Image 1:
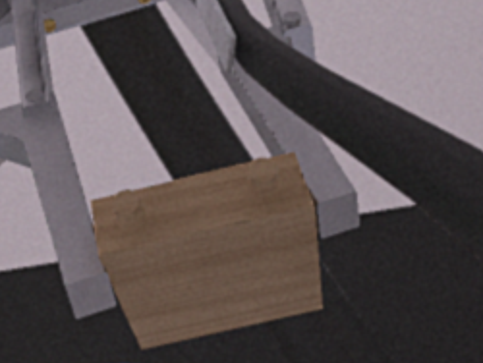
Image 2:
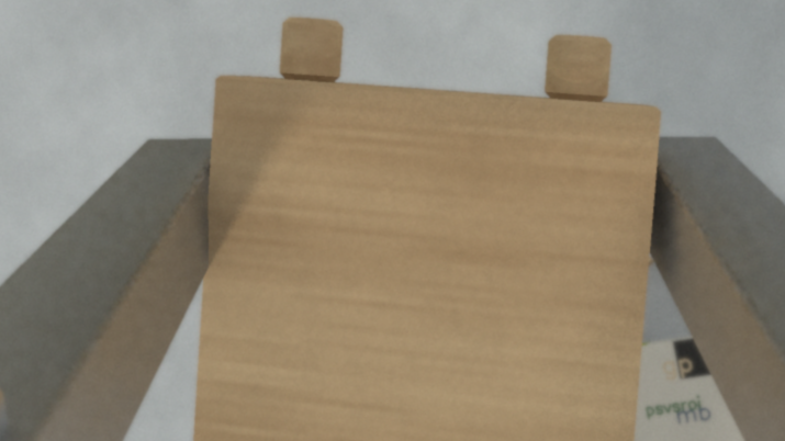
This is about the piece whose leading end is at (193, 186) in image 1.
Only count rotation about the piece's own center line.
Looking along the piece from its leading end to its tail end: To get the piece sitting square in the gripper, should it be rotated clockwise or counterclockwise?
counterclockwise
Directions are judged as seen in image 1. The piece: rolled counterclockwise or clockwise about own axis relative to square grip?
clockwise
